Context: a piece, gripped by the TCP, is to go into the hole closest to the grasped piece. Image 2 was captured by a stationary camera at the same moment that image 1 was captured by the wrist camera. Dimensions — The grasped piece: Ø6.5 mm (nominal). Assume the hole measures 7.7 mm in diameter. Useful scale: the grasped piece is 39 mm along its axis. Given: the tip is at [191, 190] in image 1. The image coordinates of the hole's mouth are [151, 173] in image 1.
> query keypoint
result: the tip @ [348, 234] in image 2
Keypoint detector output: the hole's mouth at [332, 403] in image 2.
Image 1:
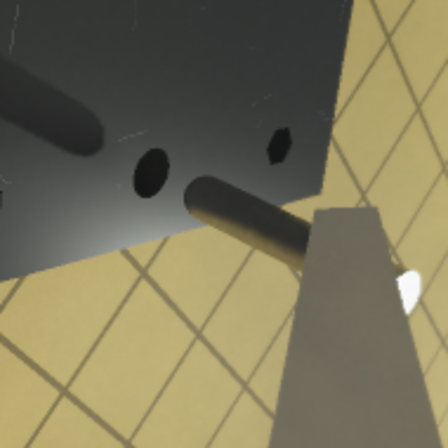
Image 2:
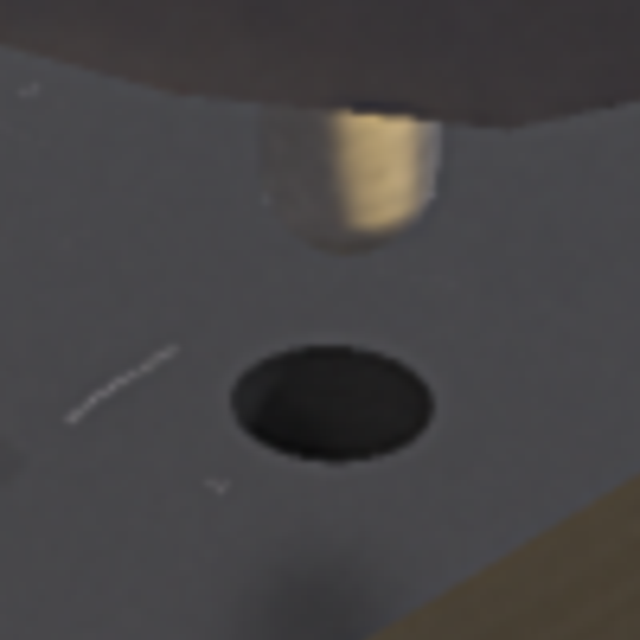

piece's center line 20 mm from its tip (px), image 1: [293, 240]
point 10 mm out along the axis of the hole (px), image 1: [203, 193]
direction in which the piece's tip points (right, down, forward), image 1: [-0.74, -0.37, 0.57]
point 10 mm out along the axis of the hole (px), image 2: [345, 179]
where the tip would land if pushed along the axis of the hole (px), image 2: [338, 405]
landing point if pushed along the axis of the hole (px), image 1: [151, 175]
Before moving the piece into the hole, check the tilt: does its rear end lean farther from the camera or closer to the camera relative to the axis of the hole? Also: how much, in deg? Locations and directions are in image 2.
5.4° closer
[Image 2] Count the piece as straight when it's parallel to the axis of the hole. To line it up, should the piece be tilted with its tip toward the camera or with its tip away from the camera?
Tilt it 5.4° with its tip toward the camera.
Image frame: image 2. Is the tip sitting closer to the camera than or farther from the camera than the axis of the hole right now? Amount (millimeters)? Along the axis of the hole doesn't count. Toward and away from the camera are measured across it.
0.1 mm closer
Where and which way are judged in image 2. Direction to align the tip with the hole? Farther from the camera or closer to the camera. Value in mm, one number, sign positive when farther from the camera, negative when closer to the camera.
+0.1
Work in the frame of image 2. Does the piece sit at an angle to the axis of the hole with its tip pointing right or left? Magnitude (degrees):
3.1° right
